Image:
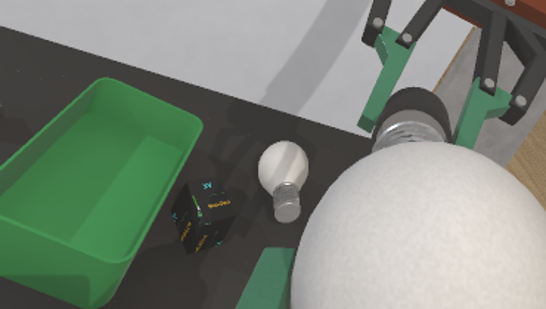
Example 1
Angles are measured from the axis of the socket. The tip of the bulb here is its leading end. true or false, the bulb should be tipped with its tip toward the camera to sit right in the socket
false

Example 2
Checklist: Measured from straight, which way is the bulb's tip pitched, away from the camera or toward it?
The tip is pitched 6° toward the camera.

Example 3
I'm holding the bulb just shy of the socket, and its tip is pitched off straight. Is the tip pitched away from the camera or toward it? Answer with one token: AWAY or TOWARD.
TOWARD

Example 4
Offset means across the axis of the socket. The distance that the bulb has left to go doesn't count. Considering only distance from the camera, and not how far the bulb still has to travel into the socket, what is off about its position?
It is too close to the camera

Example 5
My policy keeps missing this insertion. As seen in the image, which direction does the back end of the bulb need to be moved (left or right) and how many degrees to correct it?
Left, 7 degrees

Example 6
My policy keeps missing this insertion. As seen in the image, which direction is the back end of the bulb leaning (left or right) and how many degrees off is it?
Right, 7 degrees

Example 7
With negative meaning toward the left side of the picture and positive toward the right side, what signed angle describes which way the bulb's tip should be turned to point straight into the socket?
+7°
